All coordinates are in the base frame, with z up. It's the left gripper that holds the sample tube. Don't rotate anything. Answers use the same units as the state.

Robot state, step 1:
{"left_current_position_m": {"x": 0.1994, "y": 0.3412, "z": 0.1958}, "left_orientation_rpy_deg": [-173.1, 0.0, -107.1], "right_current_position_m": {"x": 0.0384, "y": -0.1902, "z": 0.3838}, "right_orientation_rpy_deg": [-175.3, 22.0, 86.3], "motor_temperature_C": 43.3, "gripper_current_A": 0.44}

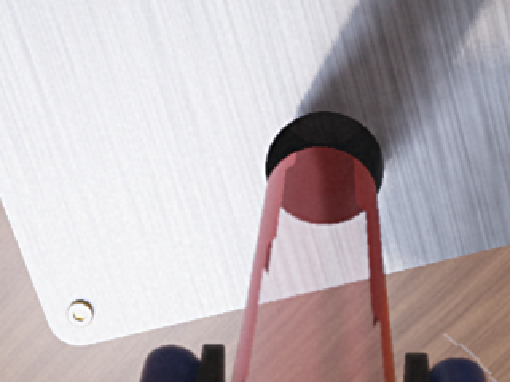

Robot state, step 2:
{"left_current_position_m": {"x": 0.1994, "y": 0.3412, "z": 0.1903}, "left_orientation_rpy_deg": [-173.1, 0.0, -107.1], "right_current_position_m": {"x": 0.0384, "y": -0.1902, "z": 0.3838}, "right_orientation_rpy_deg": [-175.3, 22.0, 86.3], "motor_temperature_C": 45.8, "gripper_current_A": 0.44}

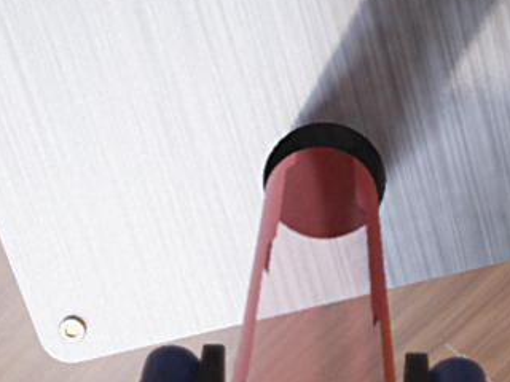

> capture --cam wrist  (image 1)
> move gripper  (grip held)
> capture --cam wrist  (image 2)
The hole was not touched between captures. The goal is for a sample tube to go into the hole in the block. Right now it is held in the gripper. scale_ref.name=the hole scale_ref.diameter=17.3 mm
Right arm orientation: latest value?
[-175.3, 22.0, 86.3]
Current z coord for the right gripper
0.3838
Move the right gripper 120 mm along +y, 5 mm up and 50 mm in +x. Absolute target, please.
{"x": 0.0884, "y": -0.0702, "z": 0.3888}
